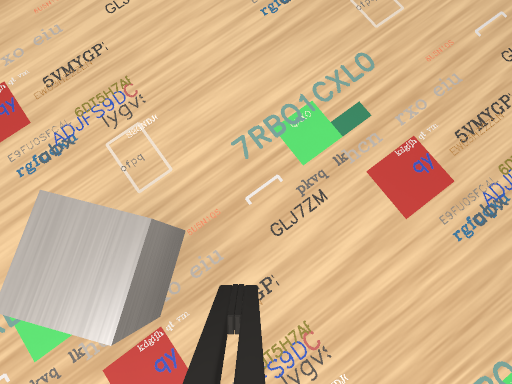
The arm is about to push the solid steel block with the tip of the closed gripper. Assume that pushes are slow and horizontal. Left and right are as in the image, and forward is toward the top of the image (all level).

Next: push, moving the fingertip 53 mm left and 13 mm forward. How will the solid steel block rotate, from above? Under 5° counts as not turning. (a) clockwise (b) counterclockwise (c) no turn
c

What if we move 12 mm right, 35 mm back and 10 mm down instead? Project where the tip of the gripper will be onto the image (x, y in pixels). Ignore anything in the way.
(266, 369)
